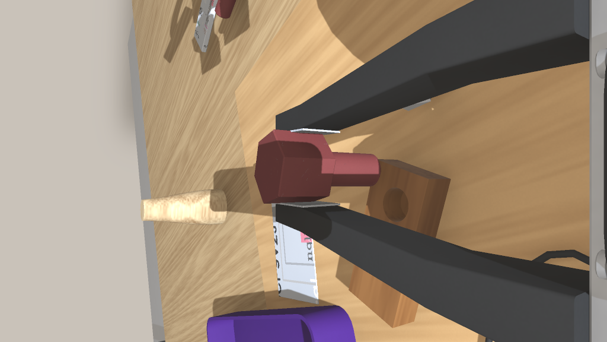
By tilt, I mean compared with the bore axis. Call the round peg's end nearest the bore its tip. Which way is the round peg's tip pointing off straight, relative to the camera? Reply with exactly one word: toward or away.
toward

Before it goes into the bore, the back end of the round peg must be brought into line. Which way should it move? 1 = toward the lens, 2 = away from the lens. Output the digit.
1

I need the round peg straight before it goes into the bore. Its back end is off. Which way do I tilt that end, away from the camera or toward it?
Toward the camera.

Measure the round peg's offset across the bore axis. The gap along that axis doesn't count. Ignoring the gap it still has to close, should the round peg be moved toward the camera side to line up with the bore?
Yes

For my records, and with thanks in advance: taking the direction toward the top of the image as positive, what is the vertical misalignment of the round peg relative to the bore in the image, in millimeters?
+16 mm

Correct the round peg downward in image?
Yes

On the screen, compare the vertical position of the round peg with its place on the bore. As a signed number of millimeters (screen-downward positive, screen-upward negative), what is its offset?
-16 mm
